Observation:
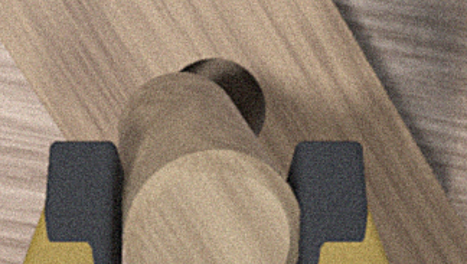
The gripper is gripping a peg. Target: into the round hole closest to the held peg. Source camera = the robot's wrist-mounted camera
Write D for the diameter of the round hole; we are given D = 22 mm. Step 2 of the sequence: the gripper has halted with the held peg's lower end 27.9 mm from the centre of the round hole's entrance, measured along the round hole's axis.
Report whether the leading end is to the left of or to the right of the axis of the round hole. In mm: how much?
Left, 6.6 mm

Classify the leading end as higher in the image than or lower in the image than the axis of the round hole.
Higher

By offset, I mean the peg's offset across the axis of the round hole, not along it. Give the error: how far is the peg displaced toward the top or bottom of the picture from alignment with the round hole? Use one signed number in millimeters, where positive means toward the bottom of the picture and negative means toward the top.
-3.1 mm

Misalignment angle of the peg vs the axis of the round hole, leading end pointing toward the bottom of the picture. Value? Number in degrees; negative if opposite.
0

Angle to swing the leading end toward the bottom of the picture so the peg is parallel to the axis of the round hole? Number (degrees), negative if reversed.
0

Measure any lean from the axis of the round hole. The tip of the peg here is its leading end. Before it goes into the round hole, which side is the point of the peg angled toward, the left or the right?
It's angled toward the left.

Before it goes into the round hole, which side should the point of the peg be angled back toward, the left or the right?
It should be angled back toward the right.

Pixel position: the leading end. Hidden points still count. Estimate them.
(177, 128)

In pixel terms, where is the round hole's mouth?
(213, 109)

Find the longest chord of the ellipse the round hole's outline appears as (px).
104 px

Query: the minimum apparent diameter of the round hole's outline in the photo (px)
101 px

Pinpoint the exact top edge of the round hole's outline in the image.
(214, 58)

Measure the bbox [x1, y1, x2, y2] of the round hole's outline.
[161, 58, 265, 159]

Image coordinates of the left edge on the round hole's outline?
(161, 109)

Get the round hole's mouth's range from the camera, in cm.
17.9 cm

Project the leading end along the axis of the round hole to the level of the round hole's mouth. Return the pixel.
(182, 95)

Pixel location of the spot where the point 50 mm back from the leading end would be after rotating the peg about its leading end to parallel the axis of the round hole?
(164, 236)
